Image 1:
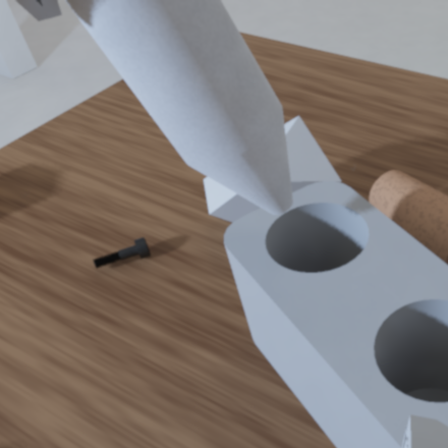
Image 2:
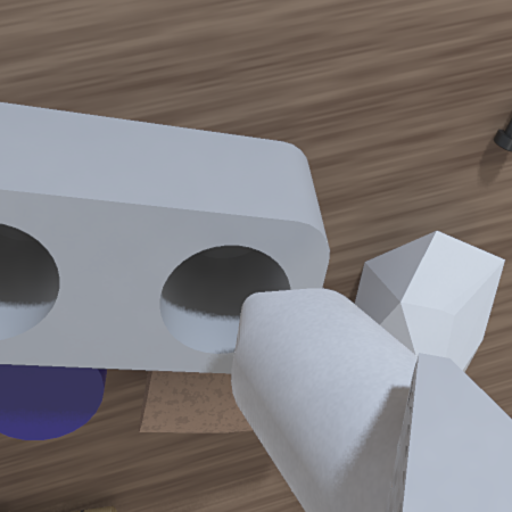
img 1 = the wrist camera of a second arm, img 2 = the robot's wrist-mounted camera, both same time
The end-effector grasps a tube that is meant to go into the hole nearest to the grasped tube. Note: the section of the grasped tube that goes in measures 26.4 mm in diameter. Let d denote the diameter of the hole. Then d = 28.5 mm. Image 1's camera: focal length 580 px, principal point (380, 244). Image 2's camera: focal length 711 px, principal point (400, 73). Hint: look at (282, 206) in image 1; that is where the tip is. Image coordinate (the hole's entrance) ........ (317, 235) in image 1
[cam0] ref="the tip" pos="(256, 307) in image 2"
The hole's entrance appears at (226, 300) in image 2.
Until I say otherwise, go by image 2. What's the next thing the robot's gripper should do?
Tilt the tube's tail end 18 deg left and 11 deg away from the camera, pivoting on its tip. Move the tube 6.2 mm left and 5.2 mm away from the camera. Then slide it straight in.
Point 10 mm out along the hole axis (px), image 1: (313, 207)
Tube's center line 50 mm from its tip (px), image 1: (166, 30)
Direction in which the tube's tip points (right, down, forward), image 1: [0.39, 0.70, 0.59]
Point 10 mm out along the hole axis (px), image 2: (226, 330)
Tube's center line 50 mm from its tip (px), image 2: (373, 438)
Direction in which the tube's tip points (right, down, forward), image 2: [-0.52, -0.11, 0.85]
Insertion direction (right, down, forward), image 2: [-0.23, -0.32, 0.92]
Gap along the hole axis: 10.6 mm
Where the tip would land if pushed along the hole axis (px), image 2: (254, 278)
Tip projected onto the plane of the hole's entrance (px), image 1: (287, 236)
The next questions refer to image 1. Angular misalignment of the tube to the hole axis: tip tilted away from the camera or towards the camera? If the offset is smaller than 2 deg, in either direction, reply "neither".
Towards
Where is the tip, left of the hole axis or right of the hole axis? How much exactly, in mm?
Left, 7.9 mm
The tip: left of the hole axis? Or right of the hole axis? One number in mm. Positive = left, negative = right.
7.9
